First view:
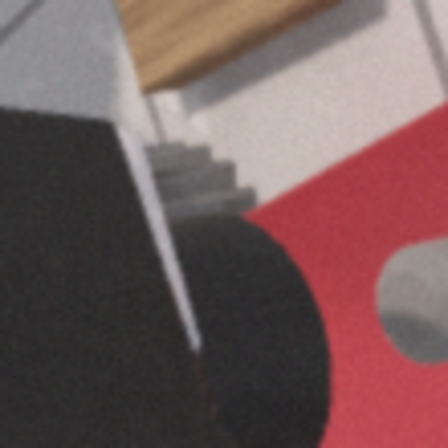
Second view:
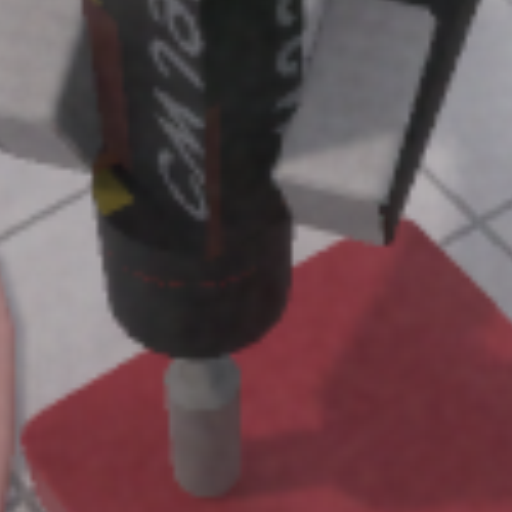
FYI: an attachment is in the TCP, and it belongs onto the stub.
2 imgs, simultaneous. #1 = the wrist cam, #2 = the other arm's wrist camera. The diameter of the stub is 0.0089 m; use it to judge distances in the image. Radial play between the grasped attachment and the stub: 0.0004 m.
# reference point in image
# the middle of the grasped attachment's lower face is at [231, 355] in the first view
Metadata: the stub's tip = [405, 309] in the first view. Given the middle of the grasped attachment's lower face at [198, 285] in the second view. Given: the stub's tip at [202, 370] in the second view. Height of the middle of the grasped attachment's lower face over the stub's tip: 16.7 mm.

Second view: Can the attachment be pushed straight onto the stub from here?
Yes. It's lined up and straight, so slide it straight on.
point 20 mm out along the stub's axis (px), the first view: [193, 365]
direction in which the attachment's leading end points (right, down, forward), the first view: [0.86, -0.24, 0.46]
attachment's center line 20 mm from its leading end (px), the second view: [192, 159]
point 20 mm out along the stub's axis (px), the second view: [197, 266]
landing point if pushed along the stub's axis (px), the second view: [202, 370]
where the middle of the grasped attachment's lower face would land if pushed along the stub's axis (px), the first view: [405, 309]
